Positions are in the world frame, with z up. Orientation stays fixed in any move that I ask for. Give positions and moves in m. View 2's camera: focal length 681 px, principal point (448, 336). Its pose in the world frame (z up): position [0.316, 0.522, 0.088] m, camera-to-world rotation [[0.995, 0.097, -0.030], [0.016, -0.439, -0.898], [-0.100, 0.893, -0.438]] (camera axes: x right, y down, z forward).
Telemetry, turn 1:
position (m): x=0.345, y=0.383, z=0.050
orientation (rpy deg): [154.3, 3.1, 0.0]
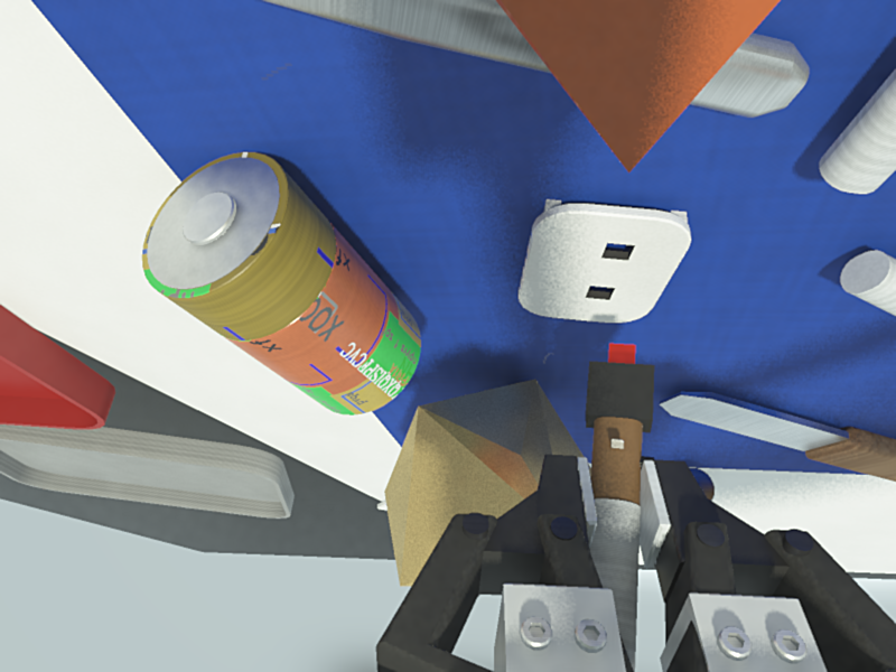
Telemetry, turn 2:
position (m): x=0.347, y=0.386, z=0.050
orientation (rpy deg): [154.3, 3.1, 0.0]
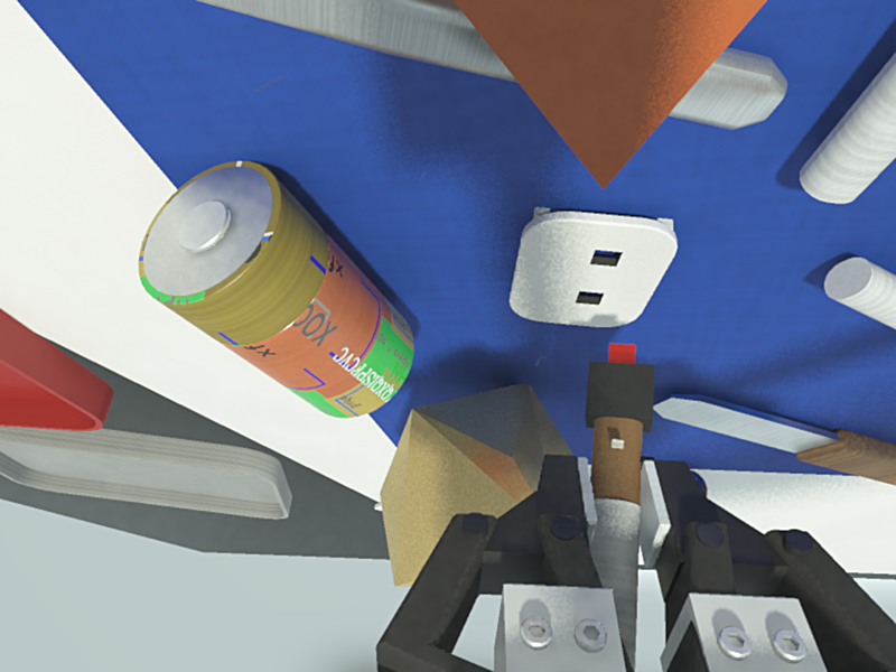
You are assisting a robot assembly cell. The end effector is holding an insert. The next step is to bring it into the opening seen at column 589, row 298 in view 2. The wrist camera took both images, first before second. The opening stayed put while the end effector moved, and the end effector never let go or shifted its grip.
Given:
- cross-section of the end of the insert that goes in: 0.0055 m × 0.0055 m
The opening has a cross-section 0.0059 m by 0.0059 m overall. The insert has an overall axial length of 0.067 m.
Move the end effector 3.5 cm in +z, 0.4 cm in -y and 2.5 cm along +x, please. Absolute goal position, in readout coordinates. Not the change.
x=0.372, y=0.382, z=0.085
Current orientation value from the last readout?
[154.3, 3.1, 0.0]
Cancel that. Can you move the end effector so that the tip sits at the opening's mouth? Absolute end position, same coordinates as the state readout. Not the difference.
x=0.341, y=0.380, z=0.034
